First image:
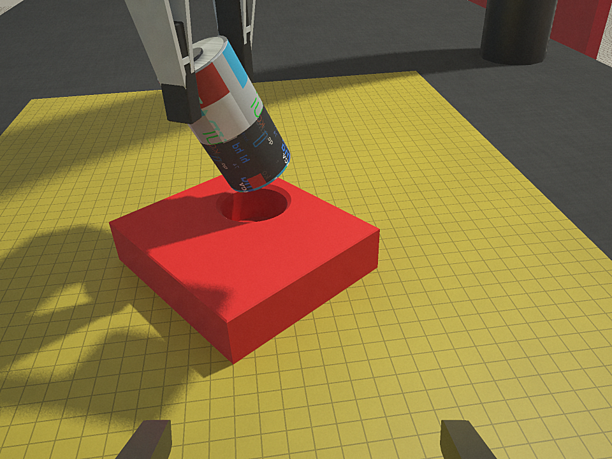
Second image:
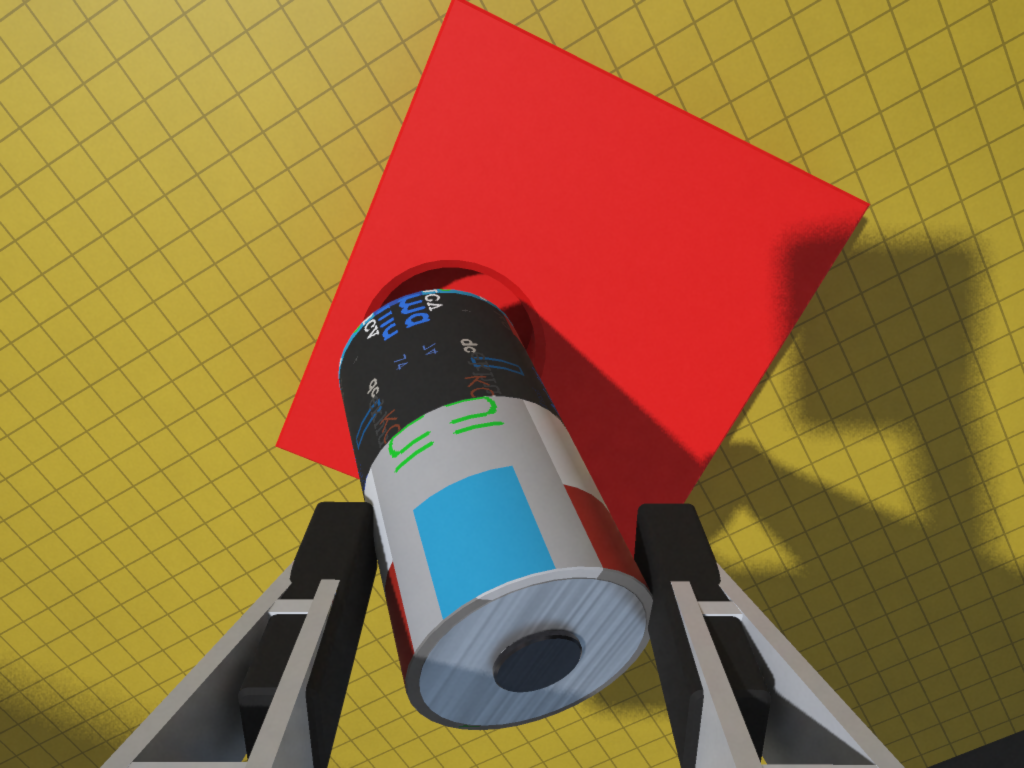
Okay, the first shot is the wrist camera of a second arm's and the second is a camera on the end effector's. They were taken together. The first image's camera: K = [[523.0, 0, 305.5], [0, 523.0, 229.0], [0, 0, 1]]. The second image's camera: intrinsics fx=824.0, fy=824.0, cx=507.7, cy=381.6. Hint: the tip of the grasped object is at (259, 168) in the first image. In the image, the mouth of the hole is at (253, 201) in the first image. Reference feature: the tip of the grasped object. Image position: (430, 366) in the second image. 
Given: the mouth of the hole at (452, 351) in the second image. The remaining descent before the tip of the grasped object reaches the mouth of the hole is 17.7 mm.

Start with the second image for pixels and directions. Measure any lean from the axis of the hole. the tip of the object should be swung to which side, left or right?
right
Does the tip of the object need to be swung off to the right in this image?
Yes.
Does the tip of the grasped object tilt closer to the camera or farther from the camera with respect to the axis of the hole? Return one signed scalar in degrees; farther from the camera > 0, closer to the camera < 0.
-13
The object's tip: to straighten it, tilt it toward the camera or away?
Away, by 13°.
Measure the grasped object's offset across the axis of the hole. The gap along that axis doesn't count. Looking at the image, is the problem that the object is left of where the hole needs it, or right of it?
It's left of it.
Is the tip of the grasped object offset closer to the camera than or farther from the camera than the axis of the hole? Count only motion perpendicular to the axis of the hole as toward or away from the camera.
Closer
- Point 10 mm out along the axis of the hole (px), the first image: (251, 183)
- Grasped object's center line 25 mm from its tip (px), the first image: (234, 127)
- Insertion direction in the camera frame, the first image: [0.03, 0.83, 0.56]
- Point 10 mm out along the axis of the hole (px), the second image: (449, 369)
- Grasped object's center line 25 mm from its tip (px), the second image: (465, 461)
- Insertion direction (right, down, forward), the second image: [0.00, -0.38, 0.93]
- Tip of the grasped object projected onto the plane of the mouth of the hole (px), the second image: (438, 334)
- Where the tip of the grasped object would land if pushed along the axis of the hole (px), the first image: (262, 200)
